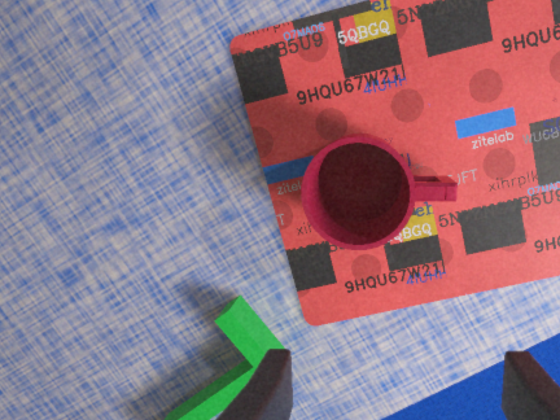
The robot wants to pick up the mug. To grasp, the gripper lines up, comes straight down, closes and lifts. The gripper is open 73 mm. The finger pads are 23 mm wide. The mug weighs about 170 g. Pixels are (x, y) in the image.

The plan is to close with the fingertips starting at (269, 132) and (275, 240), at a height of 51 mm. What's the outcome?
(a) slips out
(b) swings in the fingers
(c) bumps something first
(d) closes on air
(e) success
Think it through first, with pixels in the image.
Way in: clear.
Between the pads: nothing. They close 11 mm to the side of it.
Answer: d
